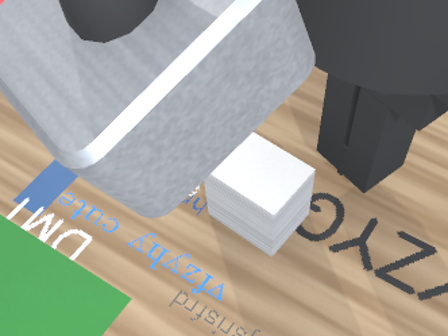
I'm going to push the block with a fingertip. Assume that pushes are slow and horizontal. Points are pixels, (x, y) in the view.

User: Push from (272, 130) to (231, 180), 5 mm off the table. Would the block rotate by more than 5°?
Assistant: Yes.
